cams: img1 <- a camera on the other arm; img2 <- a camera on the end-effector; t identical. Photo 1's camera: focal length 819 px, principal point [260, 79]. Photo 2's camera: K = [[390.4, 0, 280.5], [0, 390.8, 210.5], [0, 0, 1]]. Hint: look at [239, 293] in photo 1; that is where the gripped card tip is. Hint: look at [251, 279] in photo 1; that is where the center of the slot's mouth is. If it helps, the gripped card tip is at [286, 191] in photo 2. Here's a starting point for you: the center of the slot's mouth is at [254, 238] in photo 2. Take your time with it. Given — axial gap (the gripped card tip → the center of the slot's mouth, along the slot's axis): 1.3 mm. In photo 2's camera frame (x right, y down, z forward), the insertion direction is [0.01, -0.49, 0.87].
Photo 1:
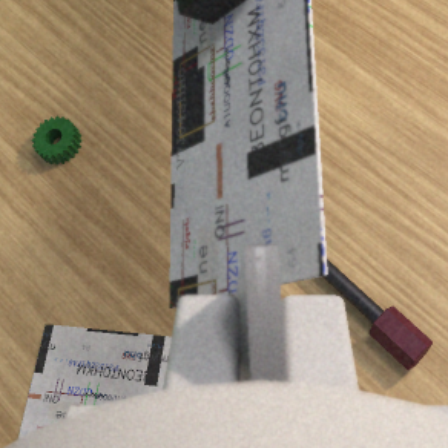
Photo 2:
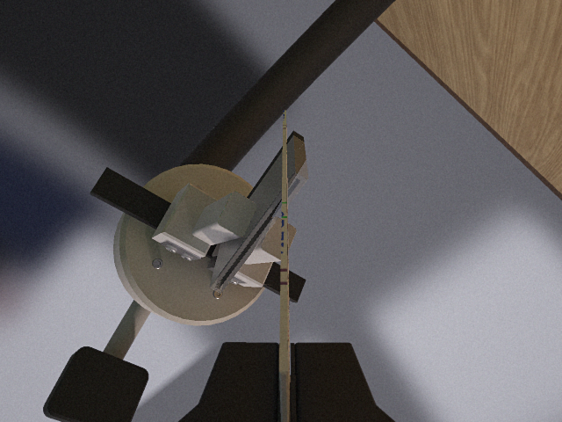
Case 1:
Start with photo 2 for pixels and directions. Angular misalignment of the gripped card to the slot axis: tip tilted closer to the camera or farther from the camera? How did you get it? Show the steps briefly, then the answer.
If it were straight, the gripped card would be seen about 27° from end-on
It's seen about 29° from end-on
Its tail end leans 29 - 27 = 2° farther from the camera, so its tip points closer to the camera
So: Closer
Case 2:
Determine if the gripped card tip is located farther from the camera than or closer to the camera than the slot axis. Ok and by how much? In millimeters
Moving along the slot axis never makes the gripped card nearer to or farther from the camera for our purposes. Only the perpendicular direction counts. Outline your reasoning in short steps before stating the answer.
Photo 2: tip at [286, 191], slot at [254, 238]
Photo 1: tip at [239, 293], slot at [251, 279]
Let g be the gap along the axis, d the offset away from photo 2's camera, and s the offset to the right in photo 2
s ≈ 9.5 mm
In photo 2 it looks -16.1 mm out along the axis: 0.56 g + 0.83 d - 0.05 s = -16.1
In photo 1 it looks -2.7 mm out along the axis: 0.98 g + 0.16 d - 0.1 s = -2.7
Solving: g = 1.4 mm, d = -19.8 mm
So: 19.8 mm closer
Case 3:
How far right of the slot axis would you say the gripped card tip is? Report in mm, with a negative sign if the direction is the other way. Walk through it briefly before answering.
Tip at [286, 191], slot at [254, 238]
Gap along the axis ≈ 1.3 mm
Pushed straight in, it lands at [286, 190]
Its miss has a component of 27.9 px right
Scale that way ≈ 2.94 px/mm
Offset = 27.9 / 2.94 = 9.5 mm
So: 9.5
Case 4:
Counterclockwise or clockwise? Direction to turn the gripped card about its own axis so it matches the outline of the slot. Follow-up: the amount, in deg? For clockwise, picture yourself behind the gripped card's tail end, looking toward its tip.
35 degrees clockwise
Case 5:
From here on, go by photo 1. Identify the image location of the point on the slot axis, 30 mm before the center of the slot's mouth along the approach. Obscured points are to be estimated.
[243, 130]
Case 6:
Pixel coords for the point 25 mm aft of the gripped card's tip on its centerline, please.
[237, 179]
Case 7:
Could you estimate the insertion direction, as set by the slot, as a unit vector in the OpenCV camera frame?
[0.06, 0.91, -0.41]
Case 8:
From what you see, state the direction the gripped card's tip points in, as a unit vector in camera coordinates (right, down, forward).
[0.03, 0.92, -0.38]
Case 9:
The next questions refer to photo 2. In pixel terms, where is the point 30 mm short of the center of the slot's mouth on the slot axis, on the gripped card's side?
[247, 296]
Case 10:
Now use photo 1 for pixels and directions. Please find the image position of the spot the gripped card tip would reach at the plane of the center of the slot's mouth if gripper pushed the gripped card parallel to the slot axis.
[240, 300]
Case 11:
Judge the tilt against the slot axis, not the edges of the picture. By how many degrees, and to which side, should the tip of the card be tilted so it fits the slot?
2° to the right
